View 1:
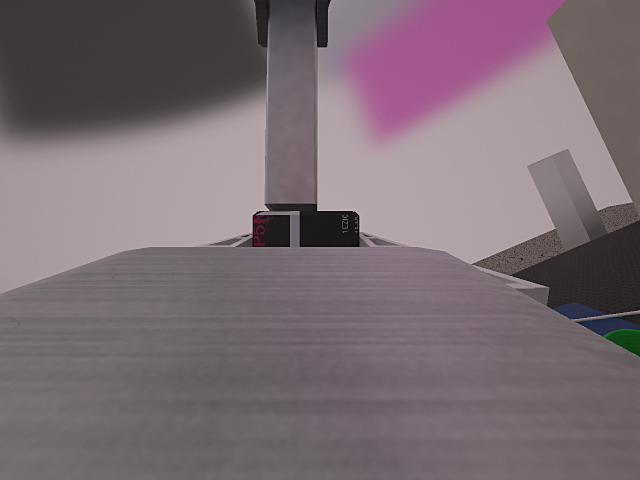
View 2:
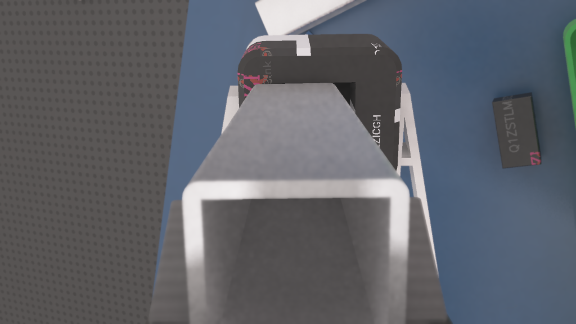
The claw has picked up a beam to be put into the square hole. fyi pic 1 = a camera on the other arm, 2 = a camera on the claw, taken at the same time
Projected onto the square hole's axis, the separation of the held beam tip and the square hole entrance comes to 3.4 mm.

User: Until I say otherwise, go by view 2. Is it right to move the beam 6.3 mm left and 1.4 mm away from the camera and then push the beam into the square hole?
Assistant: No. That move goes the wrong way. Swing the beam's tail end 6° away from the camera, pivoting on its tip. Move the beam 6.3 mm right and 1.4 mm away from the camera. Then push it straight in.
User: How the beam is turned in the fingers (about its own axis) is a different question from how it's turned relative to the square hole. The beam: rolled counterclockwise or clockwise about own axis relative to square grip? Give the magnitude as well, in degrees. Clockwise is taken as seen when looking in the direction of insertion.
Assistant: 0°
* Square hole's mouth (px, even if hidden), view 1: (302, 214)
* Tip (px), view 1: (292, 209)
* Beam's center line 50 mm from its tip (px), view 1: (293, 130)
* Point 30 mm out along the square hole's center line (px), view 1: (302, 165)
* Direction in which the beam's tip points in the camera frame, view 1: [0.00, 0.99, -0.10]
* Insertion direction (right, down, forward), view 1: [0.00, 1.00, 0.00]
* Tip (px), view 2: (294, 125)
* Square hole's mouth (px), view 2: (312, 125)
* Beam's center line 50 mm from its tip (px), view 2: (295, 154)
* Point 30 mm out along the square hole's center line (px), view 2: (315, 150)
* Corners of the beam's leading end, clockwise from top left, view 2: (252, 84), (336, 82), (336, 165), (254, 166)
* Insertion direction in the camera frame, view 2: [0.01, -0.33, 0.95]
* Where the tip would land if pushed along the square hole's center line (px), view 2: (294, 122)
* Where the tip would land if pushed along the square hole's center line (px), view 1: (292, 214)
